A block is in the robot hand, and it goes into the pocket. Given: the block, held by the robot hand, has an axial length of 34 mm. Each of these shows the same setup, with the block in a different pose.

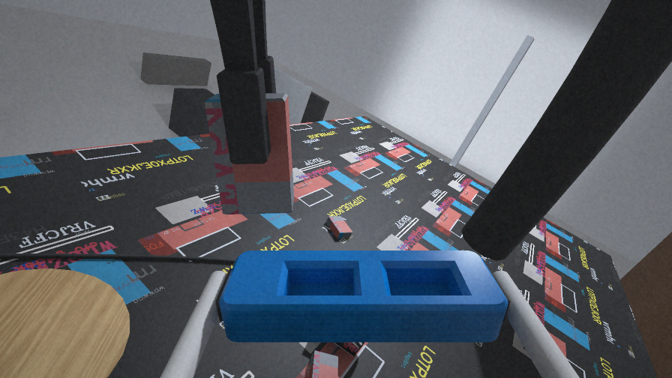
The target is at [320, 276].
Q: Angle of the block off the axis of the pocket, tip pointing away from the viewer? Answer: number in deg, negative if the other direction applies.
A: -2

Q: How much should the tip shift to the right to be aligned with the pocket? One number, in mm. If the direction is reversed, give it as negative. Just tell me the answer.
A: 18.0

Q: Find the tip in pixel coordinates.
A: [260, 207]

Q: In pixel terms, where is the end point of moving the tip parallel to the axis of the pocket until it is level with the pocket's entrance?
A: [268, 277]

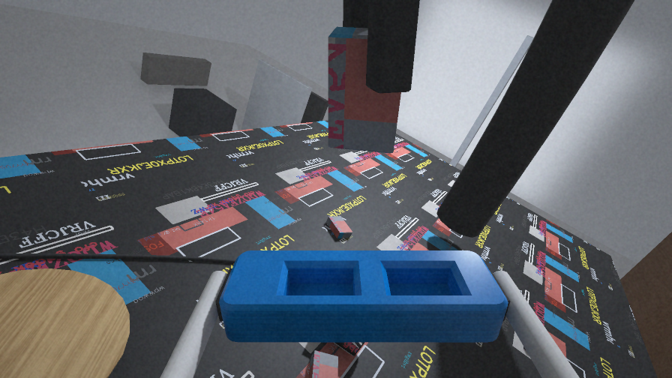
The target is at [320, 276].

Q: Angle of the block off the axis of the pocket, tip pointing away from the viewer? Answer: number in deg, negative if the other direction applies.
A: 10

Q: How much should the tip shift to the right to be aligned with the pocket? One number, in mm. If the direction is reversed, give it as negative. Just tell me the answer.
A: -14.0

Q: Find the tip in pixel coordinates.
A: [362, 143]

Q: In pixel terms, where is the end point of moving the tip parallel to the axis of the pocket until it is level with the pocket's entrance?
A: [357, 253]

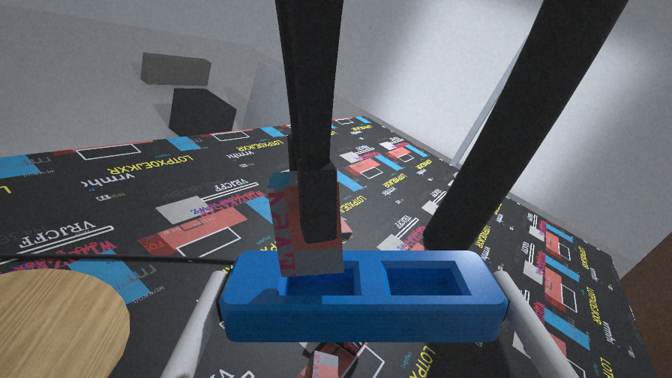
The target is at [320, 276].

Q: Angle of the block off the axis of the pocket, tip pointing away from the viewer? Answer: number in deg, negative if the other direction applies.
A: -1

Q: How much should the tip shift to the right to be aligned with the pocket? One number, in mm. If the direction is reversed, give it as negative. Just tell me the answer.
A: 2.3

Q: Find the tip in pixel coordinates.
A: [313, 266]

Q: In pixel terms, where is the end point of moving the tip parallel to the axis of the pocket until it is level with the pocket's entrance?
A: [313, 278]

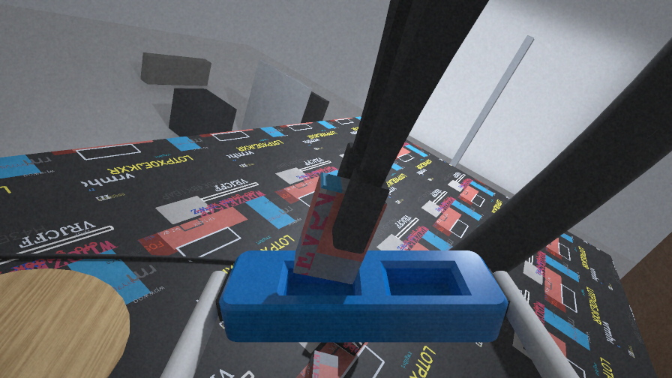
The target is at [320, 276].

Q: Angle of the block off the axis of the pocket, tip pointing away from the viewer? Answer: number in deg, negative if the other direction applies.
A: 1

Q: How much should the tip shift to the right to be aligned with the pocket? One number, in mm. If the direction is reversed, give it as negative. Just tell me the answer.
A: -0.9

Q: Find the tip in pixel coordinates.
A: [322, 269]

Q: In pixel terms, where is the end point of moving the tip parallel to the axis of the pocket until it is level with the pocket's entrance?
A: [322, 277]

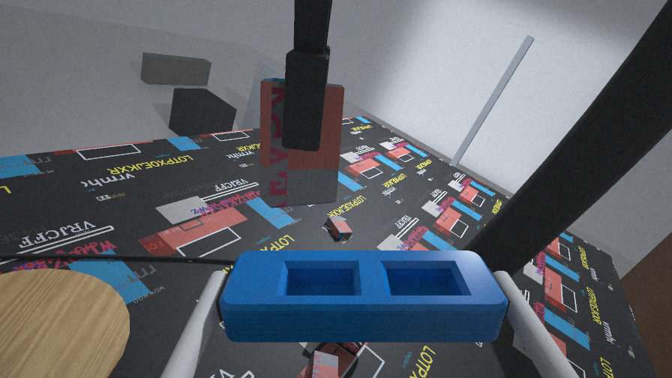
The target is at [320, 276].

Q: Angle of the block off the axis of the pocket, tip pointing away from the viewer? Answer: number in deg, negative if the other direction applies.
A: -12

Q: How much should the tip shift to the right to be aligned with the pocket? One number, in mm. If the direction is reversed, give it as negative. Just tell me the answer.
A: 6.2

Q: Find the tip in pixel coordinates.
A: [297, 201]

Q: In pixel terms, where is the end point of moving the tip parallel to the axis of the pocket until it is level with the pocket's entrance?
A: [302, 284]

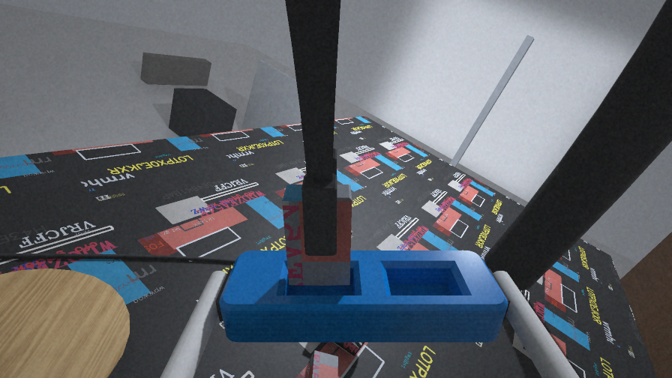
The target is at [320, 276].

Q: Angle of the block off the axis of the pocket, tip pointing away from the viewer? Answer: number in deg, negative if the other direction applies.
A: 0

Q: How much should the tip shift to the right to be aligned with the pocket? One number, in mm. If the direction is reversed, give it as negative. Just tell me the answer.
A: 0.0

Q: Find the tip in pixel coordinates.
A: [320, 276]

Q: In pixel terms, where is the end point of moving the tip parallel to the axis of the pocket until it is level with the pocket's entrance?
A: [320, 276]
